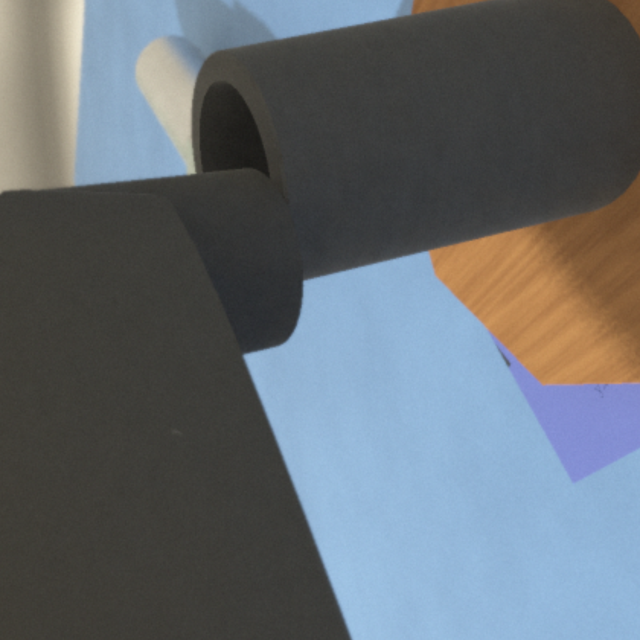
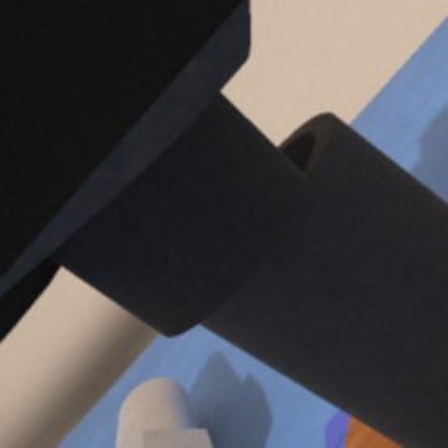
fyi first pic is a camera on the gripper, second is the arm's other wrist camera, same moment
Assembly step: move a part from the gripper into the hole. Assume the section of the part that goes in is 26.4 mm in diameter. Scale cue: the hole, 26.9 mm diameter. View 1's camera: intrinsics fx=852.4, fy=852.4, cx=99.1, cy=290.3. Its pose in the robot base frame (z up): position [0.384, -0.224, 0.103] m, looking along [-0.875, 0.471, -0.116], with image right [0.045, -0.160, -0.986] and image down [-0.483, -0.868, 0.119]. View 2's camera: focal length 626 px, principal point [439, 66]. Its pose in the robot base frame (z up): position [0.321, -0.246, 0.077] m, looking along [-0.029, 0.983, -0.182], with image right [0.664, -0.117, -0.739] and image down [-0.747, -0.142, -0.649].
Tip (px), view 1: [257, 258]
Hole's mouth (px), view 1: [232, 174]
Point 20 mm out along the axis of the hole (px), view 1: [100, 202]
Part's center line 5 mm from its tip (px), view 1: [224, 264]
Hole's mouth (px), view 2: [256, 203]
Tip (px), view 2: [235, 247]
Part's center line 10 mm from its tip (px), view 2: [175, 197]
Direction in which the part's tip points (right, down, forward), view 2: [0.65, 0.70, 0.29]
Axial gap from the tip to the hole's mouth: 1.5 mm
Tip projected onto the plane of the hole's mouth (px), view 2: [245, 253]
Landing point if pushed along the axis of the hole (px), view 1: [266, 256]

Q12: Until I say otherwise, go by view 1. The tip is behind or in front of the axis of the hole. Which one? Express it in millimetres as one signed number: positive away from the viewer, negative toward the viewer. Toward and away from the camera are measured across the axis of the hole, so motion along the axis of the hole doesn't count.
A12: -6.4

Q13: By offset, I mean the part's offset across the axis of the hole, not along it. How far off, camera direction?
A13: 6.4 mm too close to the camera.

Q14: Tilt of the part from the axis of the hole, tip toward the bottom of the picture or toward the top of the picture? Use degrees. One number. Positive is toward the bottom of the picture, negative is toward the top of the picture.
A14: 3

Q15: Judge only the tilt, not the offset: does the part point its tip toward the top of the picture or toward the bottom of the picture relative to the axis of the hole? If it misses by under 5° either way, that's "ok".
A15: ok

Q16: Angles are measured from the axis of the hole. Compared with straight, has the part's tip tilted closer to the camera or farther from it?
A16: Farther from the camera.

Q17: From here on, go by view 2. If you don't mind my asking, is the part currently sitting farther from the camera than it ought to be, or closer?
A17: closer
